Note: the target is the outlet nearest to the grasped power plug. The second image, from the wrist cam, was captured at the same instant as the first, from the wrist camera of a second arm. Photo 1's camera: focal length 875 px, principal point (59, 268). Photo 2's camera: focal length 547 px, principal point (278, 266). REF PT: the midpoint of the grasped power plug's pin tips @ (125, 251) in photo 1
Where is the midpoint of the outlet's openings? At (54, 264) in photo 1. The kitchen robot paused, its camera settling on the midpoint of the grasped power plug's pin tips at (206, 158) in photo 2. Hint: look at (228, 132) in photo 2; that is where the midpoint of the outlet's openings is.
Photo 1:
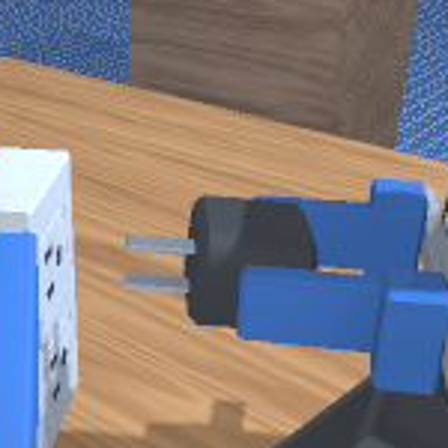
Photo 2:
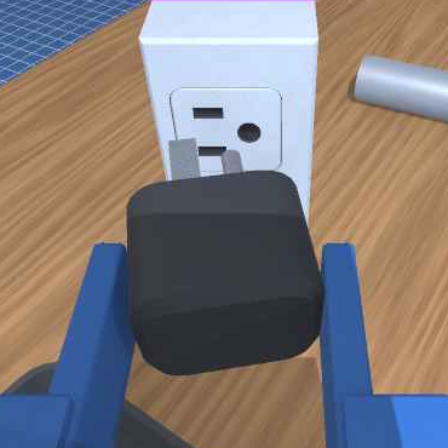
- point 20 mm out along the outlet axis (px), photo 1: (119, 270)
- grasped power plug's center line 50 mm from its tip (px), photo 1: (299, 267)
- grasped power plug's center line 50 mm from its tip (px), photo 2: (233, 336)
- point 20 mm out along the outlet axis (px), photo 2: (223, 177)
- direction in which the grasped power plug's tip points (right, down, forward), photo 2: [-0.18, -0.80, 0.58]
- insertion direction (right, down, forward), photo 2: [0.00, -0.75, 0.67]
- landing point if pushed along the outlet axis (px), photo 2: (213, 107)
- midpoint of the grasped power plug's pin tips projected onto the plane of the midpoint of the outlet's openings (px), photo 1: (49, 245)
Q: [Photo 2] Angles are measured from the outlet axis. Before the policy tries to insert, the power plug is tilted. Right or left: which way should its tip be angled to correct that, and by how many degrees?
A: Right, 11 degrees
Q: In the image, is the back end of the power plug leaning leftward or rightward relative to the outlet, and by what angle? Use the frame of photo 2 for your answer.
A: Rightward, 11°
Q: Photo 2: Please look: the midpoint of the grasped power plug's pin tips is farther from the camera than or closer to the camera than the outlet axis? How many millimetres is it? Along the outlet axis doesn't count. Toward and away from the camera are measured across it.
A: closer, 8 mm
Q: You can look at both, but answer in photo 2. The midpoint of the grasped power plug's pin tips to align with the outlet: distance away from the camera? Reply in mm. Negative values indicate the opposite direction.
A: +8
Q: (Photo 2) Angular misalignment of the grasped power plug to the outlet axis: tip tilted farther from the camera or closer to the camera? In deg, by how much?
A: closer, 4 degrees
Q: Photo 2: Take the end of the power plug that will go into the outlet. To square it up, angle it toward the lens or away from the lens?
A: Away from the lens
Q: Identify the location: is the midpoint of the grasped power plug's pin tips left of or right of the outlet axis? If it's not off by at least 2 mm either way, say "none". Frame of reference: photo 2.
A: left
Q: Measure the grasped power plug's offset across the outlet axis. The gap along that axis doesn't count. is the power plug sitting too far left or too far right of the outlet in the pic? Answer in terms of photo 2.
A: too far left
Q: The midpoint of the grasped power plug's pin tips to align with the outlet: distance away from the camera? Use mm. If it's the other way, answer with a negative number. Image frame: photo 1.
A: +7
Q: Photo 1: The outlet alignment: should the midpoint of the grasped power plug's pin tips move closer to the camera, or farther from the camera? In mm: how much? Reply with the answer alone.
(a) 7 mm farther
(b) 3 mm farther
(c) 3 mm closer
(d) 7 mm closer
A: a
